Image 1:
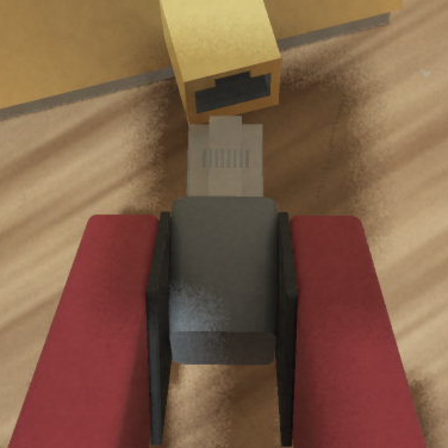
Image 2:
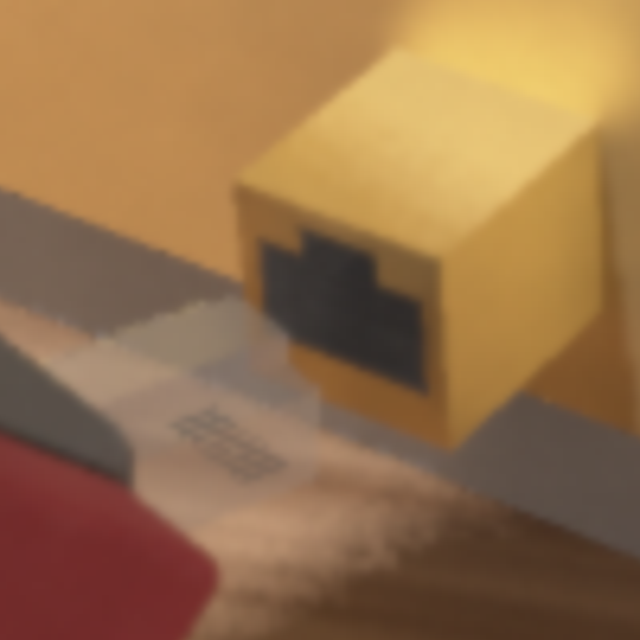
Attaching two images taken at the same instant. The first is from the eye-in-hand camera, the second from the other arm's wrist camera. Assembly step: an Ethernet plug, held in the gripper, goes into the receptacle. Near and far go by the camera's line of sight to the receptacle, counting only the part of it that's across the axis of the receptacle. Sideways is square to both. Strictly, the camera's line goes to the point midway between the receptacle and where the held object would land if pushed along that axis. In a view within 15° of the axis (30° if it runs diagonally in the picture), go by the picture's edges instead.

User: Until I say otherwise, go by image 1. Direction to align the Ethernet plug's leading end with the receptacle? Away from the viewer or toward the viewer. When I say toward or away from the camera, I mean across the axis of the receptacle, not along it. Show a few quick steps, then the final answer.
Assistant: Image 1: leading end at (225, 135), receptacle at (233, 93)
Image 2: leading end at (261, 388), receptacle at (342, 317)
Let g be the gap along the axis, d the offset away from image 1's camera, and s the offset to the right in image 1
s ≈ -3.0 mm
In image 1 it looks 5.9 mm out along the axis: 0.88 g + 0.47 d = 5.9
In image 2 it looks 0.0 mm across the axis (down is positive): 0.72 d + 0.69 s = 0.0
Solving: g = 5.2 mm, d = 2.9 mm
=> Toward
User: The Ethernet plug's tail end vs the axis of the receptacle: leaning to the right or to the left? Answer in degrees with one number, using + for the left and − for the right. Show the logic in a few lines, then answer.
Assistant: Leading end at (225, 135)
30 mm back along its center line: (223, 306)
If it were straight, that would be at (276, 308)
The difference has a component of 48.7 px to the left
At about 6.69 px/mm, that's 48.7 / 6.69 = 7.3 mm
Its tail end leans asin(7.3 / 30) = 14° that way, so its leading end points to the right
=> +14
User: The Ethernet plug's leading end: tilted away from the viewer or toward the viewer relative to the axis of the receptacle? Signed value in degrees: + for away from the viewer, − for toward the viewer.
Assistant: +9
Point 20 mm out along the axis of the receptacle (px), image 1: (266, 206)
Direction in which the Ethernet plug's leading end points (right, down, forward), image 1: [0.02, -0.91, 0.41]
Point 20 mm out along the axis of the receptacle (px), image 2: (138, 494)
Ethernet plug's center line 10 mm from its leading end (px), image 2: (127, 441)
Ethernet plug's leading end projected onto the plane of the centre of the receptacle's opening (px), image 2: (311, 344)
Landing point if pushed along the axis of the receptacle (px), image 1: (217, 107)
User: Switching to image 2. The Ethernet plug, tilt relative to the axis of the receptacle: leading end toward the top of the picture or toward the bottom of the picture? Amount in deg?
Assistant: Down, 16°
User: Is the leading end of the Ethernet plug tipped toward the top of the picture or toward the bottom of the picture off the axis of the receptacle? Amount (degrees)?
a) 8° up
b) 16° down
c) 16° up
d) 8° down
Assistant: b
